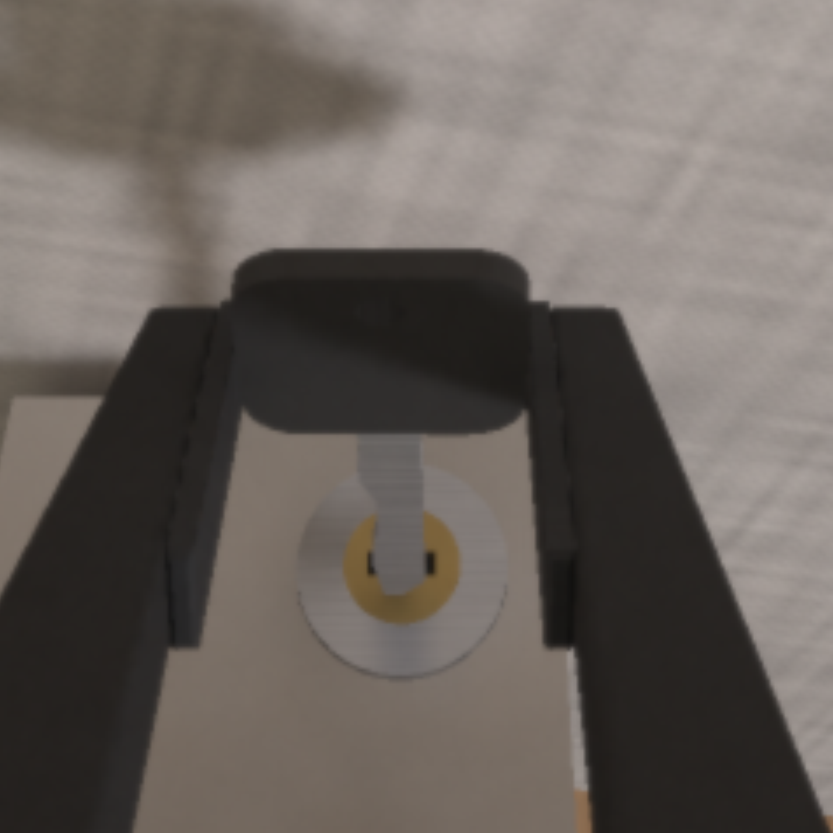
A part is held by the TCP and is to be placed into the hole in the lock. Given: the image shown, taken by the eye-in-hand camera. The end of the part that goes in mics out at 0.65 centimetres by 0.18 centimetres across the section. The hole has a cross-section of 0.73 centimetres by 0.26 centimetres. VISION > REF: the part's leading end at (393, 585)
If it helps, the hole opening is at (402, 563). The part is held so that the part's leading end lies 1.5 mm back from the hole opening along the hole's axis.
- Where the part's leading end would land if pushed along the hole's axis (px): (394, 591)
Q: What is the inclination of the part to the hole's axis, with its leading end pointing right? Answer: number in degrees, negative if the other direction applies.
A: 0
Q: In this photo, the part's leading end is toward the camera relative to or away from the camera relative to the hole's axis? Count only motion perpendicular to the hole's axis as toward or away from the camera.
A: Toward
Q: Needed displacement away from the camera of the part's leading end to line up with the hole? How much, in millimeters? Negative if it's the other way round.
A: 2.8
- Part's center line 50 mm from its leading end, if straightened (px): (381, 321)
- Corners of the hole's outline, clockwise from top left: (368, 551), (436, 551), (436, 576), (367, 576)
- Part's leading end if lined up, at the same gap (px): (401, 557)
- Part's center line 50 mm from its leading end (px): (381, 321)
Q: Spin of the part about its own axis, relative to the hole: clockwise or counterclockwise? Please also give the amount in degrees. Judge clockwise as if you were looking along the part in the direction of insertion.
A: 0°
